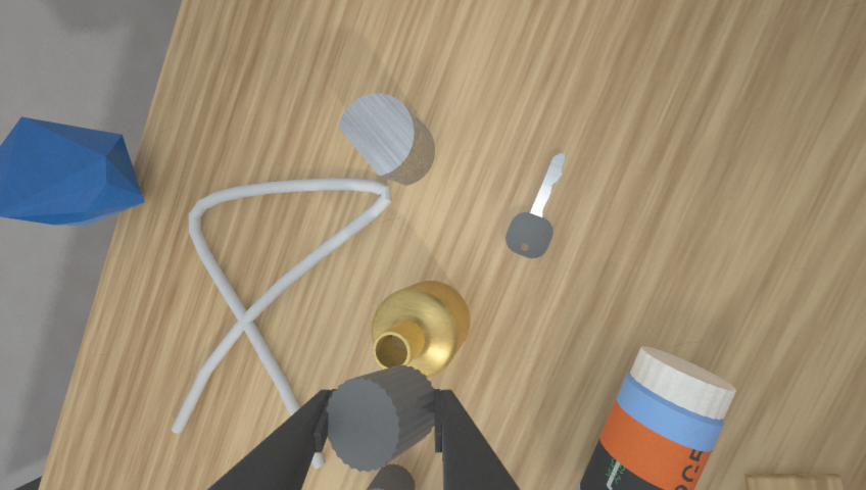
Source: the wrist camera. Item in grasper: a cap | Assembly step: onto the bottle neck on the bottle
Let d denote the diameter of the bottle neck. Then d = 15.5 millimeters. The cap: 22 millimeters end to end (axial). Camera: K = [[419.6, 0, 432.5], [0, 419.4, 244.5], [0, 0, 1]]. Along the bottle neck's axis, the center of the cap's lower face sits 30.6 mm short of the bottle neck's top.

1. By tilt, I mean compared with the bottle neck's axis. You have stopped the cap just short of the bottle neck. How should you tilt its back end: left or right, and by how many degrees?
Right, 12°

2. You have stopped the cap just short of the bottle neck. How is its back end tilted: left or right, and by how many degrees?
Left, 12°

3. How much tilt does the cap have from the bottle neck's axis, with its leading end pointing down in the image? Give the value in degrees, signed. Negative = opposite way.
8

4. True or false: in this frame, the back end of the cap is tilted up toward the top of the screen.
True

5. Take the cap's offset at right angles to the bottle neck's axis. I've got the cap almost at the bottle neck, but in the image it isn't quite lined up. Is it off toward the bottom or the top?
bottom

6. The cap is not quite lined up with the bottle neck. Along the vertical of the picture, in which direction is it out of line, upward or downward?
Downward

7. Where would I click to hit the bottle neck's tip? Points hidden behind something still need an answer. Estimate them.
(391, 351)

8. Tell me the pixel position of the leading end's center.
(404, 403)

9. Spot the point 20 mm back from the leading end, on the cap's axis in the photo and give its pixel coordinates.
(365, 421)

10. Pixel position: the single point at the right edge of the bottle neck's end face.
(410, 353)

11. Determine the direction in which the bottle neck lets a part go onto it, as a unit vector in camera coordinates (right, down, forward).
[0.24, -0.02, 0.97]

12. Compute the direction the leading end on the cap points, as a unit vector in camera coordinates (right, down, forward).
[0.43, 0.11, 0.90]

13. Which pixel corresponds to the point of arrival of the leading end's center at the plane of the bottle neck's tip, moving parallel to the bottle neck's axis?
(430, 370)

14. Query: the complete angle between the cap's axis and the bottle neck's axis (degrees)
14°

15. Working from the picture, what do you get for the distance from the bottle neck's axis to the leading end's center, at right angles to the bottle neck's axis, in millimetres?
16.2 mm
